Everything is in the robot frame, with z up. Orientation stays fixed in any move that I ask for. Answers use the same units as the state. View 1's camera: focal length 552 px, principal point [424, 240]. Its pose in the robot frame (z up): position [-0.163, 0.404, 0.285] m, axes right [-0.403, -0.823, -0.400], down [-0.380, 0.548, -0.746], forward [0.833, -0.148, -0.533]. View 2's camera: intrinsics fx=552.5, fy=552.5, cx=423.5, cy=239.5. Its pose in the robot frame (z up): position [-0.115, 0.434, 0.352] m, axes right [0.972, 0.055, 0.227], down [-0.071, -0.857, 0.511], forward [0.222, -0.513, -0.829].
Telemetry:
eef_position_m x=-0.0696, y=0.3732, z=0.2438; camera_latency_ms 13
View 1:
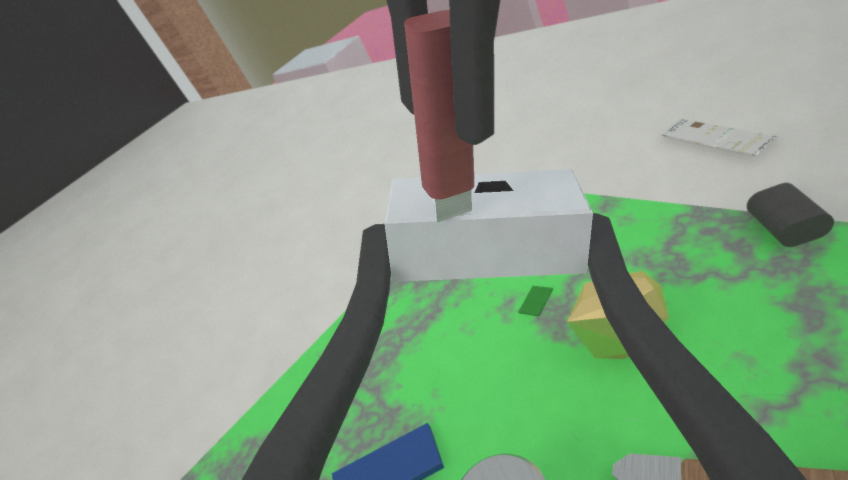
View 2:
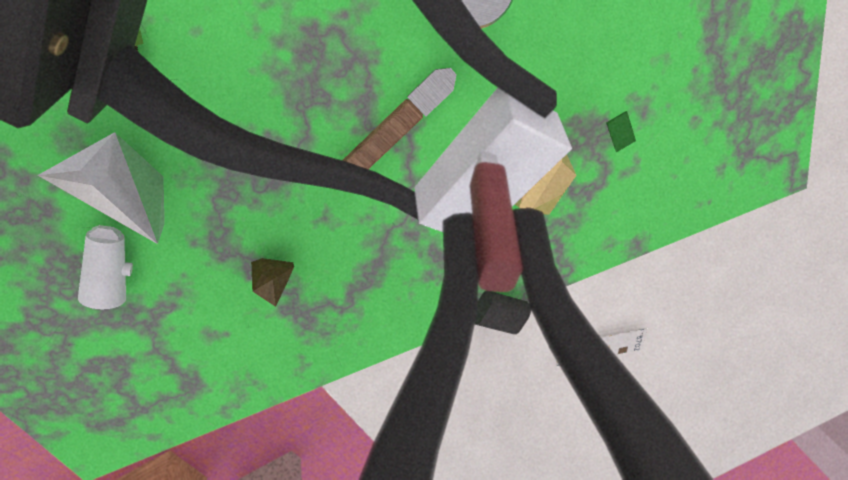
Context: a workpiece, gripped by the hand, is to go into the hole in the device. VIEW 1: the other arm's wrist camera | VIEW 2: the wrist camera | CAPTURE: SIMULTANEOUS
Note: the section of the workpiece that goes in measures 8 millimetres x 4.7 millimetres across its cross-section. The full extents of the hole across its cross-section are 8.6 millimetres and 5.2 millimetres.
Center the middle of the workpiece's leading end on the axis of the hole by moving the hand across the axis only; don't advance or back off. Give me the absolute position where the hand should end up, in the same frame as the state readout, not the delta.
x=-0.0637, y=0.3599, z=0.2399
